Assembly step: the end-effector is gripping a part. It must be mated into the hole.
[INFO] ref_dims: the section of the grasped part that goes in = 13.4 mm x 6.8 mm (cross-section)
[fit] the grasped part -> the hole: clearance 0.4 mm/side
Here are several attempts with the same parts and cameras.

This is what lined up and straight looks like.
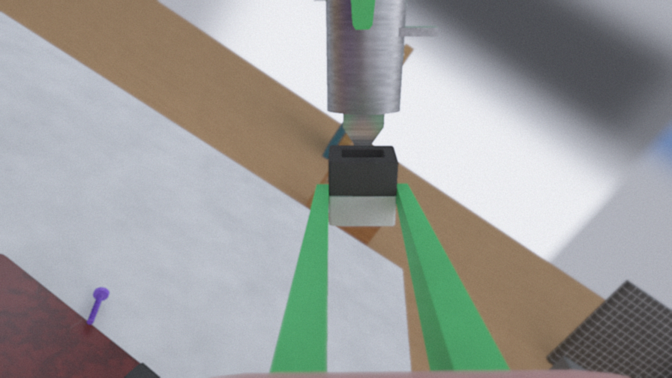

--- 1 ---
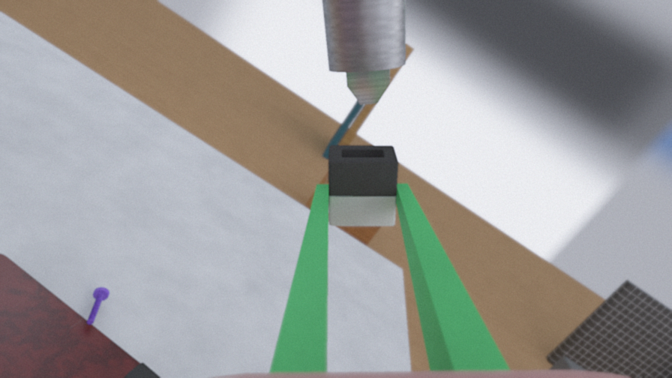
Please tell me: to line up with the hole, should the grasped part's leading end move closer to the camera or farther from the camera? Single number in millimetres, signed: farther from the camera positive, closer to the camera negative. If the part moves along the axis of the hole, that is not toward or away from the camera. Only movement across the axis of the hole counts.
0.3
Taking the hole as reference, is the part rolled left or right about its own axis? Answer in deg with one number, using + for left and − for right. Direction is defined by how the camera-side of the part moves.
0
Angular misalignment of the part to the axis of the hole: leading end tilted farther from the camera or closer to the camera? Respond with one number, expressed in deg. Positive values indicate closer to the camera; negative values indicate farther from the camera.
-5
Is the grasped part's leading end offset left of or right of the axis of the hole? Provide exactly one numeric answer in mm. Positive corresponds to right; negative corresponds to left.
1.7
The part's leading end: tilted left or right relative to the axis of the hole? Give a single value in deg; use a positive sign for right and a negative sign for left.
5
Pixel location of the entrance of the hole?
[362, 152]

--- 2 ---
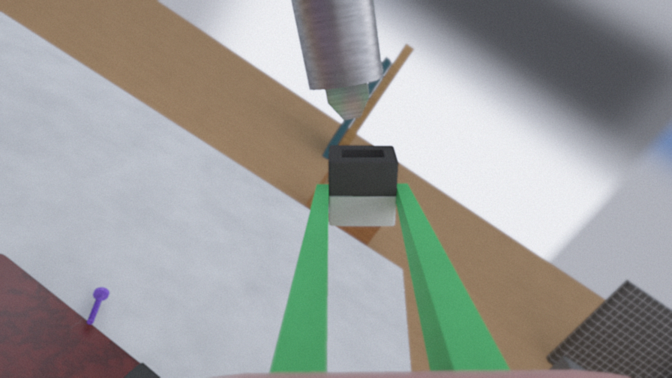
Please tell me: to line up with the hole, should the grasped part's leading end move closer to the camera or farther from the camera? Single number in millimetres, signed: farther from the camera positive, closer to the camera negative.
0.3
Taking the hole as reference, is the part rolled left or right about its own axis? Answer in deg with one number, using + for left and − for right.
1
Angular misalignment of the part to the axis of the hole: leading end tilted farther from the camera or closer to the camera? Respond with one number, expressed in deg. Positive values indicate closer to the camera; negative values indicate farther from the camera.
-1
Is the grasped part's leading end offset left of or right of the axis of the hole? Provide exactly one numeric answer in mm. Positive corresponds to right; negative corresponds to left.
-3.8
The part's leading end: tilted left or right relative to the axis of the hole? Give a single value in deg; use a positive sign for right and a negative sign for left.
10
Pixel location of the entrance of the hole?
[362, 152]

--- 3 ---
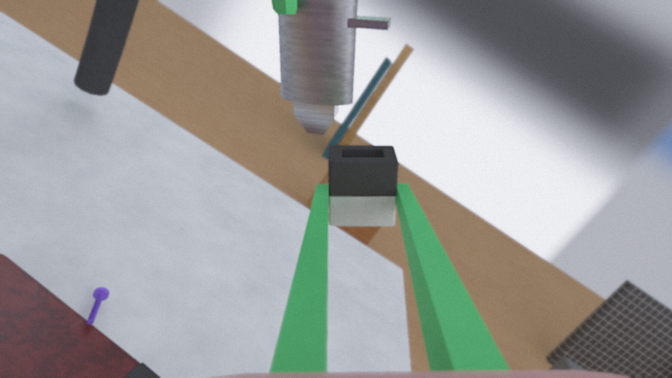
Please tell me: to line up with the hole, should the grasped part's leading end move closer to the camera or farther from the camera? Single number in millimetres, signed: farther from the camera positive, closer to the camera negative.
-0.6
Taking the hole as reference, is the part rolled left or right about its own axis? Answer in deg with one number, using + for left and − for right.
12
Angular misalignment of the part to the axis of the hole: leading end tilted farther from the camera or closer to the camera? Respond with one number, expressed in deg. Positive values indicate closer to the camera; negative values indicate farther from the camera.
-5
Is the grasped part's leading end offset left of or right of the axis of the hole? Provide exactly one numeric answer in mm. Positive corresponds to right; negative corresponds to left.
-15.3
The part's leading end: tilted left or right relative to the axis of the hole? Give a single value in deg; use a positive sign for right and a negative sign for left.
-2
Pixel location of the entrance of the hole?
[362, 152]

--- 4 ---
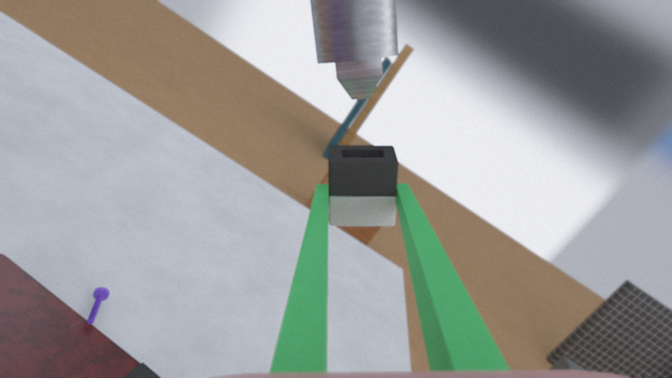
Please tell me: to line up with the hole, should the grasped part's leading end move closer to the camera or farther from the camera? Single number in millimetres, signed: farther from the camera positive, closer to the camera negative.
9.0
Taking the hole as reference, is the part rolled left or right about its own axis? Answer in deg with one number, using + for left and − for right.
0
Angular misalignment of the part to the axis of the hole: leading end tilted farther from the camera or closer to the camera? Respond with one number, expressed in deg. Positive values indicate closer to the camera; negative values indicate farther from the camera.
4
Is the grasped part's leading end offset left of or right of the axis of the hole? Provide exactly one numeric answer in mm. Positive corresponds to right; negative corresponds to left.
-0.8
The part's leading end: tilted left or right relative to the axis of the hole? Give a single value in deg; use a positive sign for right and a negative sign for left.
6
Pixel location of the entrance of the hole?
[362, 152]

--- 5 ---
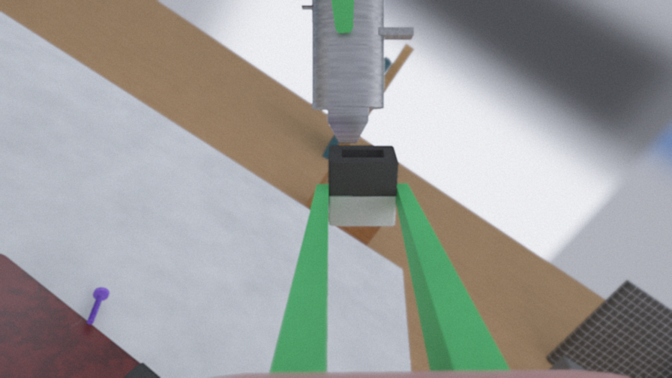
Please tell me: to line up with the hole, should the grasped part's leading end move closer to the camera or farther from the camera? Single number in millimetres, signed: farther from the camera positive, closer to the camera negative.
2.1
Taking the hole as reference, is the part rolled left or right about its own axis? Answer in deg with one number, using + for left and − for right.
0
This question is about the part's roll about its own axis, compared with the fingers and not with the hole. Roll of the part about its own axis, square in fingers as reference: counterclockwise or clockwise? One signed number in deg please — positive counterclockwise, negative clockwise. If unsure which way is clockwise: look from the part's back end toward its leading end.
0
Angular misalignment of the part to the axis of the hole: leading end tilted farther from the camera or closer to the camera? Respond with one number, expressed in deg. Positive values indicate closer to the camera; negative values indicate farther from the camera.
25
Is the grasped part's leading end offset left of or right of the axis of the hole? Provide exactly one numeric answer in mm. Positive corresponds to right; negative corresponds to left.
-4.8
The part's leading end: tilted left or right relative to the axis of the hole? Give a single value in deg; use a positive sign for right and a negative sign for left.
1
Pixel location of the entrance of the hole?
[362, 152]

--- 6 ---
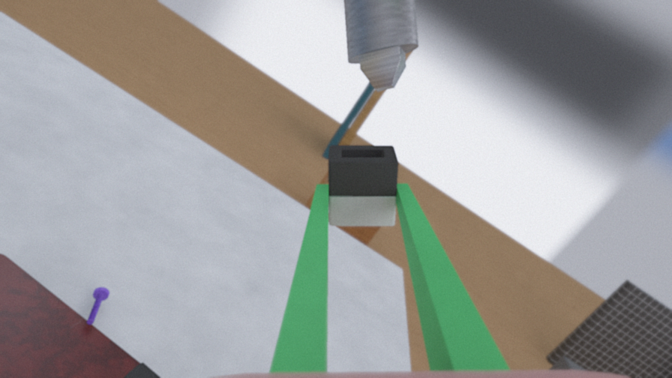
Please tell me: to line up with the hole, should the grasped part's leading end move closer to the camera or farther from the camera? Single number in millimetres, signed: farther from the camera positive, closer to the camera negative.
0.1
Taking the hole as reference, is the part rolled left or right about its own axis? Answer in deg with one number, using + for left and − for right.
24
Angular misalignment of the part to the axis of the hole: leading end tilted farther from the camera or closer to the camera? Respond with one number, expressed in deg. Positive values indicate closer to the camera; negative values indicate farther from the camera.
33
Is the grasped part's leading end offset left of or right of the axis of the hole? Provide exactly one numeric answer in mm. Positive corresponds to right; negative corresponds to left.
6.5
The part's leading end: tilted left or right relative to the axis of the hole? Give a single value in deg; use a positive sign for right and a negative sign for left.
6
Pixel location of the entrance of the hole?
[362, 152]

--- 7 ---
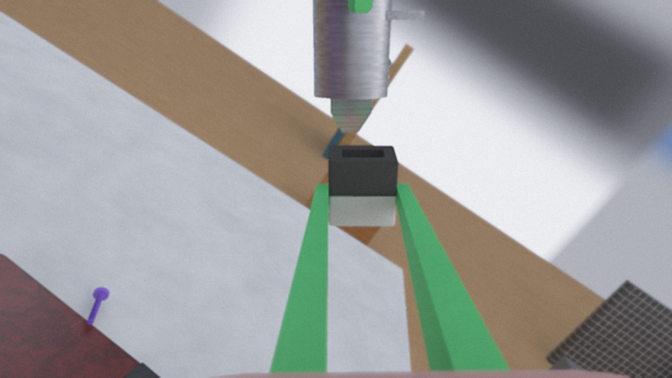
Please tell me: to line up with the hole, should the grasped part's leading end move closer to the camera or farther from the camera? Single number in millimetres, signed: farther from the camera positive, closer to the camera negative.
0.2
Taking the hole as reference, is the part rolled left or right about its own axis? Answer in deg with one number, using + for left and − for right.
-2
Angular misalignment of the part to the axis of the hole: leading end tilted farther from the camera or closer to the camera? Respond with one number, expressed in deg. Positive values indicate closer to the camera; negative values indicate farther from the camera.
3
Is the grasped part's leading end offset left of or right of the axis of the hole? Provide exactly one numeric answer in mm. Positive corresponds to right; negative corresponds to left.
-4.2
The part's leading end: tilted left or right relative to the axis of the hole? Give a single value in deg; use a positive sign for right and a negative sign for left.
0
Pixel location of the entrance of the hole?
[362, 152]
